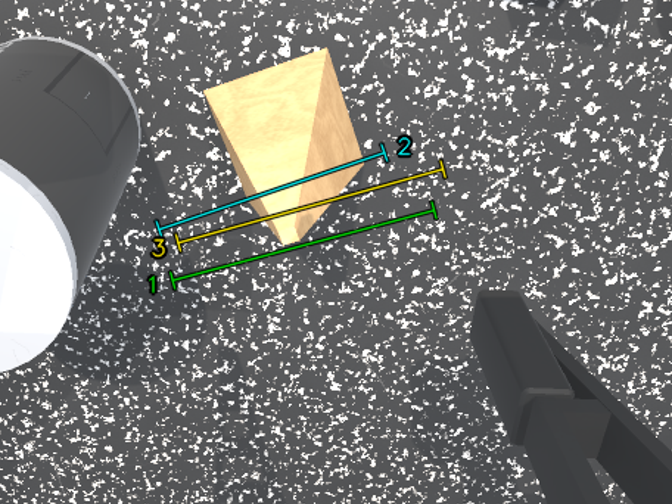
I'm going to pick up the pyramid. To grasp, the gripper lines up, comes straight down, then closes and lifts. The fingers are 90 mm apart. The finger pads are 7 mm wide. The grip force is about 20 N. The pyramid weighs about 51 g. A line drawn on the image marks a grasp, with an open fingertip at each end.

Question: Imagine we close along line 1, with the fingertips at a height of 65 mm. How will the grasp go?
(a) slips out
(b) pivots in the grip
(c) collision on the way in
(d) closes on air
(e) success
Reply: d
